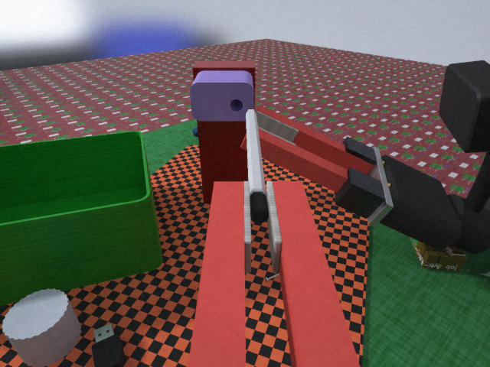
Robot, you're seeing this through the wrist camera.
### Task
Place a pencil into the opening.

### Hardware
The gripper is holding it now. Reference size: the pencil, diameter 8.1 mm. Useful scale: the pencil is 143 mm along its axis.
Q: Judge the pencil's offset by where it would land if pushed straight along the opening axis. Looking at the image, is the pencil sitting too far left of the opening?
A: No

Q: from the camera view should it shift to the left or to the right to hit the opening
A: to the left

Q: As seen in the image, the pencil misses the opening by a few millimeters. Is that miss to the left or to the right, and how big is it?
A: To the right, 11.4 mm
